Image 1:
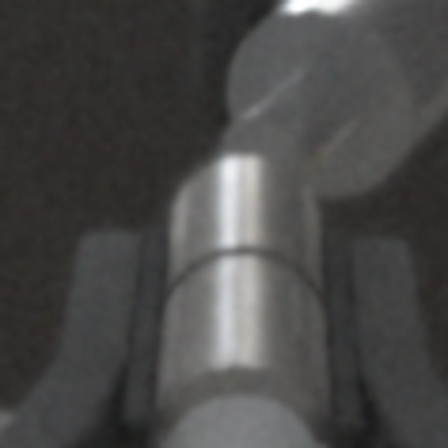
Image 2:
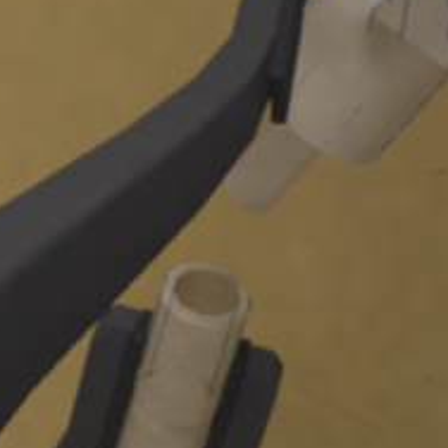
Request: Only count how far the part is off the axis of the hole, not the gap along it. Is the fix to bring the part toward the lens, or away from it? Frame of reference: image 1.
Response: Toward the lens, 0.9 mm.
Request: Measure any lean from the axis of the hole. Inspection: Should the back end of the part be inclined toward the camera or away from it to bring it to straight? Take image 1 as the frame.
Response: The back end should be inclined 2° toward the camera.
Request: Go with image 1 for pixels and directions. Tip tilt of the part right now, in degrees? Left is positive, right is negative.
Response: +21°
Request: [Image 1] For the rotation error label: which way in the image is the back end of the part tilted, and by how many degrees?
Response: Right, 21°
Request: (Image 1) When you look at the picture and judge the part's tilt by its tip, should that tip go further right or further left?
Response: The tip should go further right.
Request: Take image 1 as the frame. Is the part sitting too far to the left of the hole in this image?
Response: No
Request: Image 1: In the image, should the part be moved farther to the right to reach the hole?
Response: No
